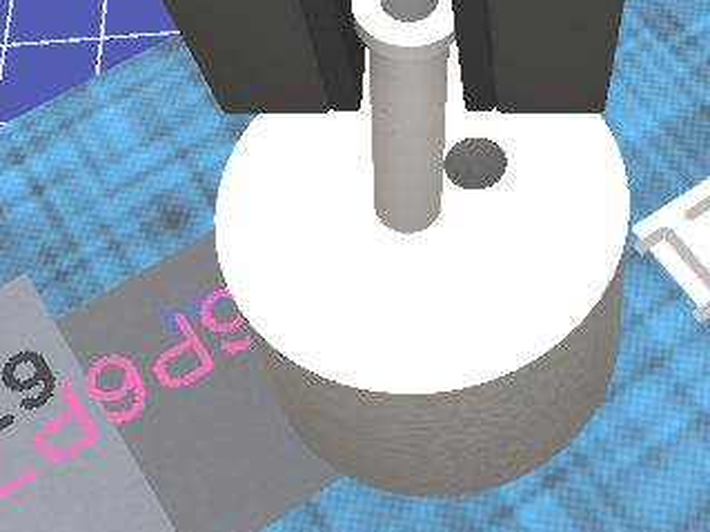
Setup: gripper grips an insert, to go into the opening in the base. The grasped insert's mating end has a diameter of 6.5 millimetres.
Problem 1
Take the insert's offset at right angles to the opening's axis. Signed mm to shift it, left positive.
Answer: -7.3 mm
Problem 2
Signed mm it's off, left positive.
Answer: 7.3 mm
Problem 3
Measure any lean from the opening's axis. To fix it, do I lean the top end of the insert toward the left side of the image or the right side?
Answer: Left side
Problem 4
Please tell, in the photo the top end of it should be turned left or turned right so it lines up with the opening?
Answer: left
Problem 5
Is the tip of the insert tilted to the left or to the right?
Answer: The tip is tilted to the left.
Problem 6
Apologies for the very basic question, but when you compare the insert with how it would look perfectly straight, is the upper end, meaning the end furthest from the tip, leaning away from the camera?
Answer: No
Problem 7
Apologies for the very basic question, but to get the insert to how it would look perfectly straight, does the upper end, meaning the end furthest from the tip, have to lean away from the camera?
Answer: Yes
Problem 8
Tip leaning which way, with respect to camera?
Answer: Away from the camera.
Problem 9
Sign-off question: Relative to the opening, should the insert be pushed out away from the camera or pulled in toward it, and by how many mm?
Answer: Out away from the camera, 10.2 mm
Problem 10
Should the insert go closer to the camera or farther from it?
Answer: Farther
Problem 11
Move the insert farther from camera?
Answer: Yes
